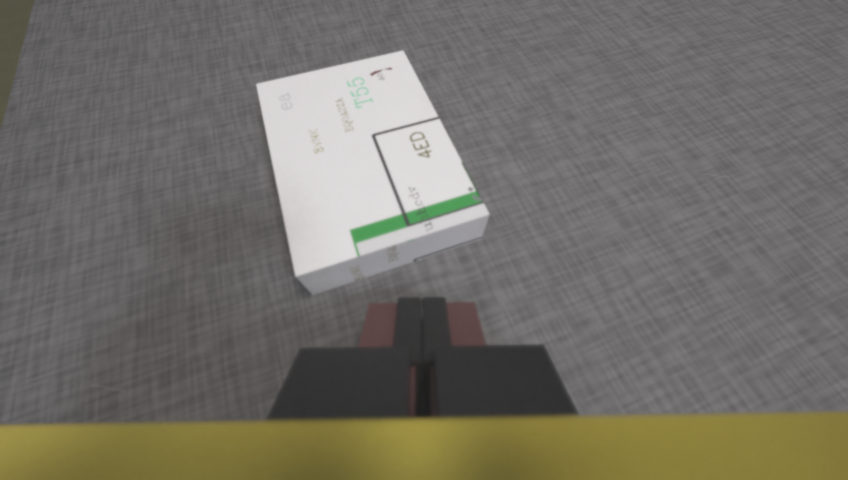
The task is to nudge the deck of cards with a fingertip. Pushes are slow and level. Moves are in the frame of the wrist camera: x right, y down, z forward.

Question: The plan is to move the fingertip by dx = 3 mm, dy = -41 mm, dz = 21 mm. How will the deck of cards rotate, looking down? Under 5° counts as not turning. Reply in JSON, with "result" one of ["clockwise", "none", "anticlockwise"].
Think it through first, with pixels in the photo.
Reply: The push goes from [422, 323] to [431, 199].
In the photo, it goes mostly up.
The center of mass is at [363, 158]. Projected to the push's height, it's at [362, 154].
The push's line passes right of the center of mass.
Pushing up, right of the center of mass, turns it counterclockwise.
Answer: {"result": "anticlockwise"}
